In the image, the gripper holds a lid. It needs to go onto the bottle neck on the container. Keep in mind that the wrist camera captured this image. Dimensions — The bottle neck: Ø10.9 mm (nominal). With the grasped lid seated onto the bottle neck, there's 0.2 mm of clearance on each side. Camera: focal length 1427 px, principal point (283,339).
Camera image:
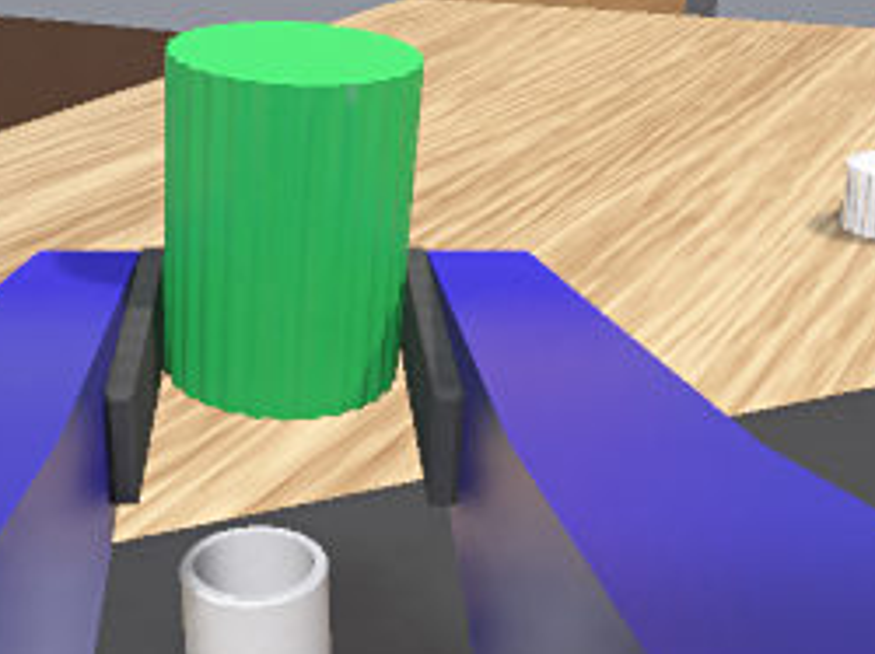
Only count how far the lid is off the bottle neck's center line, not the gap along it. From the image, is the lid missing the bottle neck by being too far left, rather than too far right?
No
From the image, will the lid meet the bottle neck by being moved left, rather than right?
Yes
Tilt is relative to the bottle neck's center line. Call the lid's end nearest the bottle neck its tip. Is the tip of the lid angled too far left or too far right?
Too far left
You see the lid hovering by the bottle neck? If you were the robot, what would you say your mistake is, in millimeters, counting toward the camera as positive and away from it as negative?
-2.2 mm
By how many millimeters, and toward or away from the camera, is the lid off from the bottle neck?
2.2 mm away from the camera.
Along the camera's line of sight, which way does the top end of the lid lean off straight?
Toward the camera
